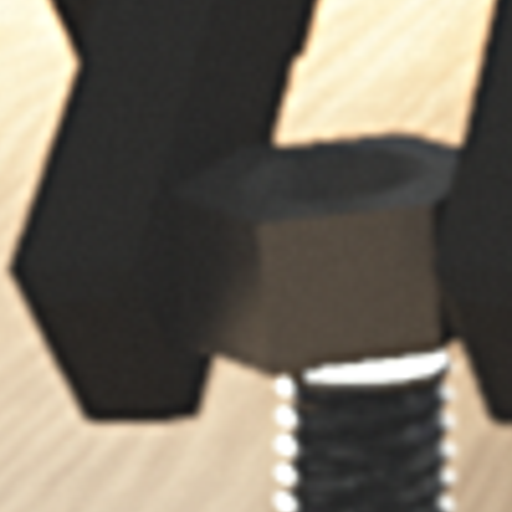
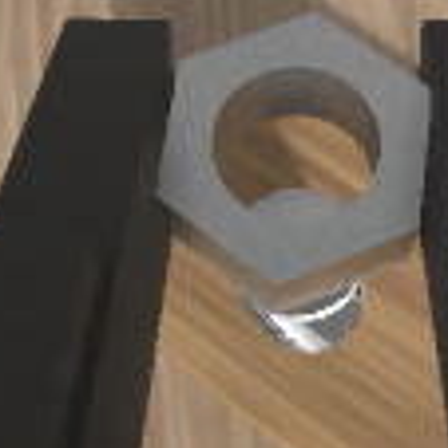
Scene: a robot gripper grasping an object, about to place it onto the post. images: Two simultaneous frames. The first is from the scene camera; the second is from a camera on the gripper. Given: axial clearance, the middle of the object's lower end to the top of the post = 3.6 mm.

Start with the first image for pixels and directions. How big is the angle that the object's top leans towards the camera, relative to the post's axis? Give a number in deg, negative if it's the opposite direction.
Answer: 5
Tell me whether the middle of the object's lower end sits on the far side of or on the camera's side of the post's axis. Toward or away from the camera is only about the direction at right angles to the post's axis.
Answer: Camera's side
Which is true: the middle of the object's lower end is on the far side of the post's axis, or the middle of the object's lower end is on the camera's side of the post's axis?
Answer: Camera's side
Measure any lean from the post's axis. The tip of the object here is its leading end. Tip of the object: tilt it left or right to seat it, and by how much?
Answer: Left by 4°
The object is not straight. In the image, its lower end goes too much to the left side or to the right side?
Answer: right
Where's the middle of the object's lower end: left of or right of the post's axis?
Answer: Left
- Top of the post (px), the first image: [366, 359]
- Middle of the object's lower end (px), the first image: [343, 324]
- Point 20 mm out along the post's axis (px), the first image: [368, 66]
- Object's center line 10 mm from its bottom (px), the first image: [334, 177]
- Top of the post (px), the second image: [297, 253]
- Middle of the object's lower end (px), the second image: [296, 185]
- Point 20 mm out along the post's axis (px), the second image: [286, 206]
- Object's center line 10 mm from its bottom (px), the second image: [296, 143]
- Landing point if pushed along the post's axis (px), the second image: [297, 194]
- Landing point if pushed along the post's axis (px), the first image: [343, 377]
